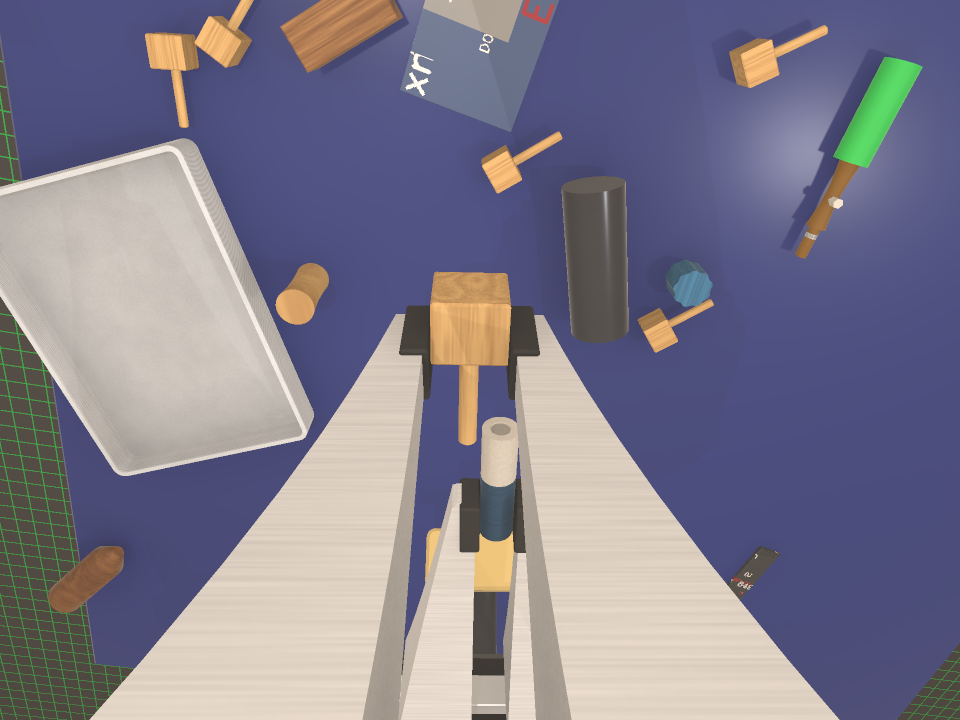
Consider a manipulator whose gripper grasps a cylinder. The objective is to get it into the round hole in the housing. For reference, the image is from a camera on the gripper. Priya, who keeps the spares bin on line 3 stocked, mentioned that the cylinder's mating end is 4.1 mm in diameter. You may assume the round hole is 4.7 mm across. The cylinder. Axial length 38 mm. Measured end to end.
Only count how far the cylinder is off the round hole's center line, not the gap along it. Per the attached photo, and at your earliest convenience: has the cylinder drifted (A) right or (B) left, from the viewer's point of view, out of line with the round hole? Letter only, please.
B

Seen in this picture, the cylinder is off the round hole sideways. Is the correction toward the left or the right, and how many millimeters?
Toward the right, 8 mm

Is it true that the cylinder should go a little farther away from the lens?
Yes

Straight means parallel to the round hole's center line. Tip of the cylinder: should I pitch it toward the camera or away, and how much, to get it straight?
Away, 2°

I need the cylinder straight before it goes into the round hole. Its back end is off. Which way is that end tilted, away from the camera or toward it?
Away from the camera.

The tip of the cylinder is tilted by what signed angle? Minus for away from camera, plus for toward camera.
+2°
